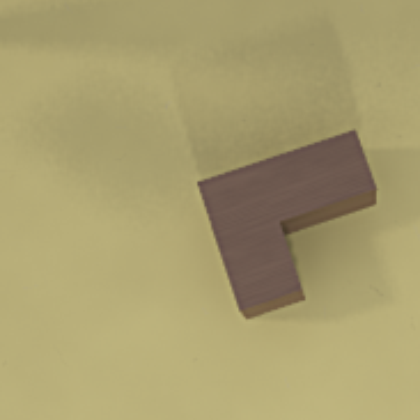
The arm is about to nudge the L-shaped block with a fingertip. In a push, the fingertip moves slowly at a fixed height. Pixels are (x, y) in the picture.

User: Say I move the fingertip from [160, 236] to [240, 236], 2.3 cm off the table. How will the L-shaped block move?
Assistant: It slides, and turns counterclockwise by about 10° (seen from above).

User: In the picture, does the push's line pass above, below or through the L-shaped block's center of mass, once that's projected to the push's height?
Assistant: Below it

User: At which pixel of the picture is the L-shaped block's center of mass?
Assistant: [281, 217]

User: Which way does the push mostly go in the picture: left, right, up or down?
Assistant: right
